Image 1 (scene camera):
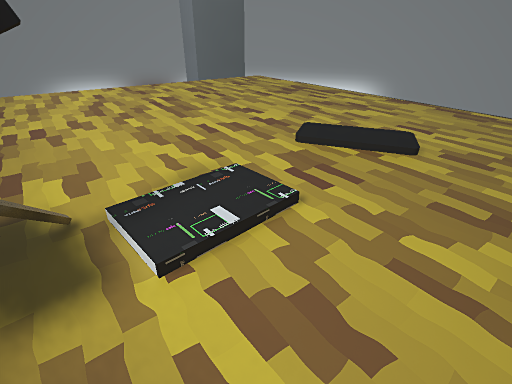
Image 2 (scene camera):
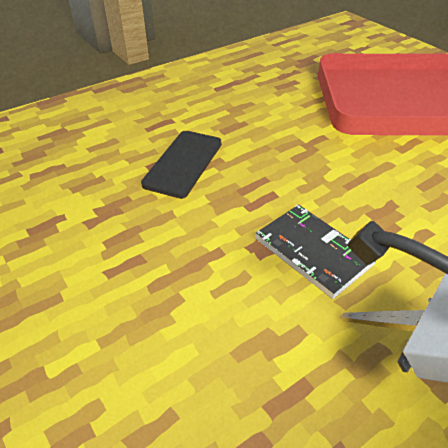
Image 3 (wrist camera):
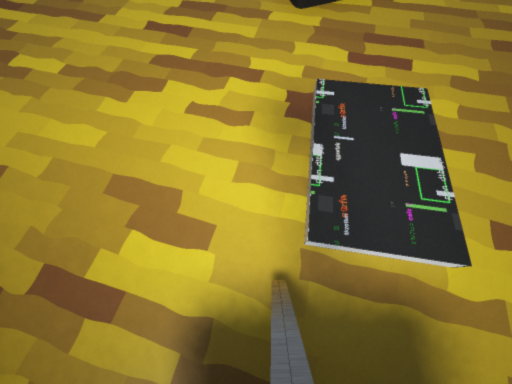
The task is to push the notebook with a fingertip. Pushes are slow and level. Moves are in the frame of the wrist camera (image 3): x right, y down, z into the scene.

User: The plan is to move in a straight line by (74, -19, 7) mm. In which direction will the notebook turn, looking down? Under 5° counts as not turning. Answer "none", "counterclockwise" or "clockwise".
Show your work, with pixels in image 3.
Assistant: The push goes from (278, 282) to (398, 245).
In image 3, it goes mostly right.
The center of mass is at (373, 156).
The push's line passes below the center of mass.
Pushing right, below the center of mass, turns it counterclockwise.
Answer: counterclockwise
